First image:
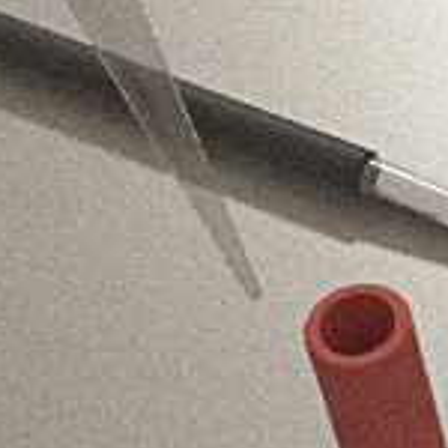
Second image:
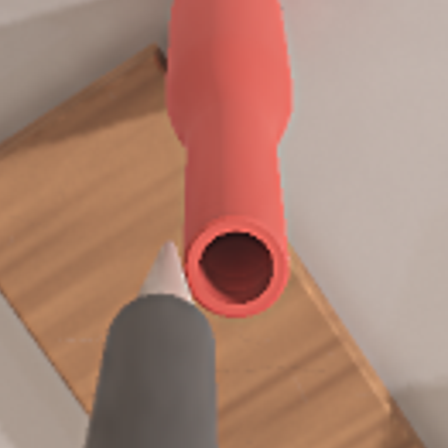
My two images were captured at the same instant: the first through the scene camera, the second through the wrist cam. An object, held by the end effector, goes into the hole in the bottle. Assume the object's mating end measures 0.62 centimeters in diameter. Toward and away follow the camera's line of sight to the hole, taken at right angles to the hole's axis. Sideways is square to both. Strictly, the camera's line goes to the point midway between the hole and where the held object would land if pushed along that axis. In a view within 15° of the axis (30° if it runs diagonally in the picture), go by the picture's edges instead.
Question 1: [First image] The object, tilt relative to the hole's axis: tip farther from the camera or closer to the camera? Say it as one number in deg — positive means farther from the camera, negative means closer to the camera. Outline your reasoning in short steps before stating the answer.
If it were straight, the object would be seen about 39° from end-on
It's seen about 44° from end-on
Its tail end leans 44 - 39 = 5° farther from the camera, so its tip points closer to the camera
Answer: -5

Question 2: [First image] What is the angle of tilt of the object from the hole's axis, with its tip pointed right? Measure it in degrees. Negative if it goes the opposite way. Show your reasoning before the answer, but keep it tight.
Tip at (255, 295)
30 mm back along its center line: (135, 61)
If it were straight, that would be at (177, 70)
The difference has a component of 38.1 px left
At about 13.13 px/mm, that's 38.1 / 13.13 = 2.9 mm
Its tail end leans asin(2.9 / 30) = 6° that way, so its tip points right
Answer: 6

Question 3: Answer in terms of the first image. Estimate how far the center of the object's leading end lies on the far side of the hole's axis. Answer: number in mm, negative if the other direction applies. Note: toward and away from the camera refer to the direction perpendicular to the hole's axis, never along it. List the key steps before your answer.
The first image: tip at (255, 295), hole at (357, 324)
The second image: tip at (168, 248), hole at (236, 268)
Let g be the gap along the axis, d the offset away from the first image's camera, and s the offset to the right in the first image
s ≈ -7.7 mm
In the first image it looks 5.1 mm out along the axis: 0.6 g + 0.8 d + 0.02 s = 5.1
In the second image it looks -2.0 mm out along the axis: 0.27 g - 0.59 d + 0.76 s = -2.0
Solving: g = 10.8 mm, d = -1.6 mm
Answer: -1.6
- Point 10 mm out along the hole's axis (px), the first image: (337, 259)
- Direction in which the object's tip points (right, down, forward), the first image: [0.15, 0.69, 0.71]
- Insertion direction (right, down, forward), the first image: [0.03, 0.67, 0.75]
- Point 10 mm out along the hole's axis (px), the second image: (237, 298)
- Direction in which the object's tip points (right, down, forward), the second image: [0.00, -0.22, 0.97]
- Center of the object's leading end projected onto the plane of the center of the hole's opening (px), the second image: (170, 217)
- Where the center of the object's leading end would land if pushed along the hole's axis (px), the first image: (279, 364)

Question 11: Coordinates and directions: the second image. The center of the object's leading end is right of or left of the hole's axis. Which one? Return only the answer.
Left

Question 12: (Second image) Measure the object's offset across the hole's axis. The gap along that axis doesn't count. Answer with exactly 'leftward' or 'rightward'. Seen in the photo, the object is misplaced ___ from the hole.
leftward
